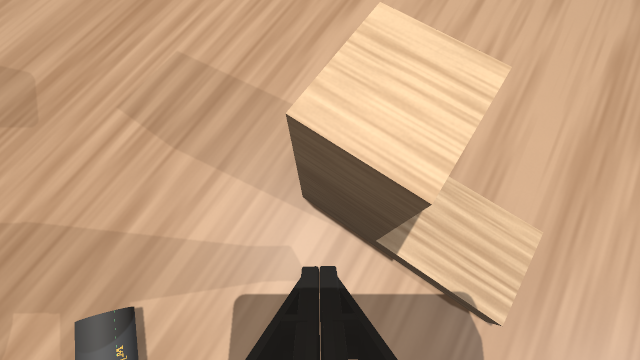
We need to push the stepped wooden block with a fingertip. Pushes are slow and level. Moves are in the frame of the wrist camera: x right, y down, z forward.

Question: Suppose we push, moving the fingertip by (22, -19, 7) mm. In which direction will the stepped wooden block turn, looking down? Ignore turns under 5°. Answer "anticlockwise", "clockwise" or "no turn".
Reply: anticlockwise

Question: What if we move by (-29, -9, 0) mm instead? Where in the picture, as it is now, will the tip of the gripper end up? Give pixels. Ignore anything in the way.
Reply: (235, 252)

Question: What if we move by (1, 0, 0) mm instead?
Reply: (323, 279)

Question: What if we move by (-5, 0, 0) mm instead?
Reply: (305, 279)
